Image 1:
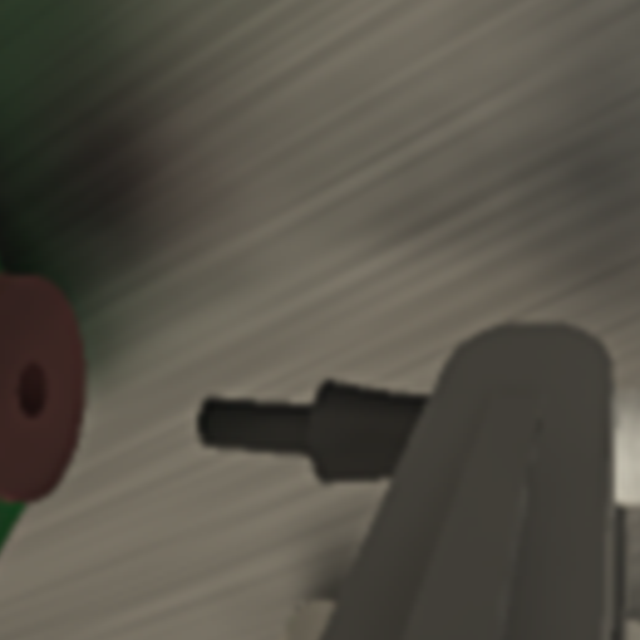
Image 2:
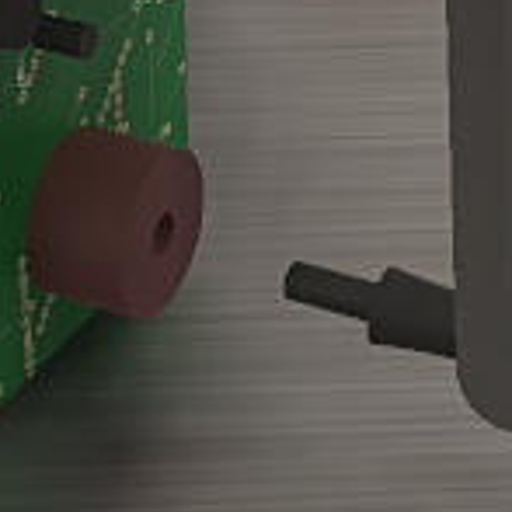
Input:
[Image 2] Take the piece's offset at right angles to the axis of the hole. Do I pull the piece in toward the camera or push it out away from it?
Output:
Push it out away from the camera, 1 mm.
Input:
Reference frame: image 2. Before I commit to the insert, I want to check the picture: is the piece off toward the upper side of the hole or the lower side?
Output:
It's off toward the lower side in the picture.
